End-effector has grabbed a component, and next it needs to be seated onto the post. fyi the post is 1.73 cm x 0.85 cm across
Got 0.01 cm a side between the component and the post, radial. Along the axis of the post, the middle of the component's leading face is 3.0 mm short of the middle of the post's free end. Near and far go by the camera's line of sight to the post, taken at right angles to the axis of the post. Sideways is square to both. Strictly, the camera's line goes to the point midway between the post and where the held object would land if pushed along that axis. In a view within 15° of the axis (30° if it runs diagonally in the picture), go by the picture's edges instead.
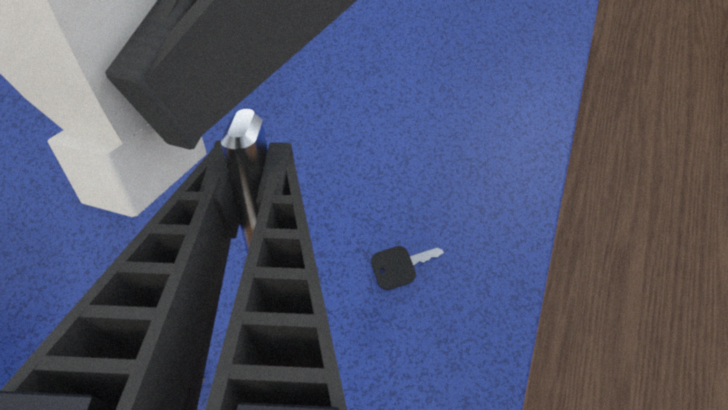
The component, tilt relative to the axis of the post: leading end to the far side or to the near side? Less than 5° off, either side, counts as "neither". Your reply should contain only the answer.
neither
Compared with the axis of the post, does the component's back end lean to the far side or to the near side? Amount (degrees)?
far side, 2°
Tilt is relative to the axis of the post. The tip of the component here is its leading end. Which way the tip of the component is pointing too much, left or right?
It points too much to the right.
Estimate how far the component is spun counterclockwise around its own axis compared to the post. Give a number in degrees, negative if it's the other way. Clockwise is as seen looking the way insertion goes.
-20
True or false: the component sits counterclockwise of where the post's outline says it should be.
False.
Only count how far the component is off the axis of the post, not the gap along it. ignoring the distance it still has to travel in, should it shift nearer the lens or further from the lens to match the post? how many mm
further from the lens, 19.0 mm
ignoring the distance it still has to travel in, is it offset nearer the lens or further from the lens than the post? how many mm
nearer the lens, 19.0 mm
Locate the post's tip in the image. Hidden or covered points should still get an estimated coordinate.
[241, 122]
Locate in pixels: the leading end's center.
[148, 176]
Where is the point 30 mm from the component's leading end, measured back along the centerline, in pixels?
[86, 26]
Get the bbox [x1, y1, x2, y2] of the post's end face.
[228, 109, 253, 137]
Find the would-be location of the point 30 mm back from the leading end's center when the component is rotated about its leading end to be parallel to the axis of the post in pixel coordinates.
[92, 27]
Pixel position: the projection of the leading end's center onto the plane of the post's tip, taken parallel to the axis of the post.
[152, 188]
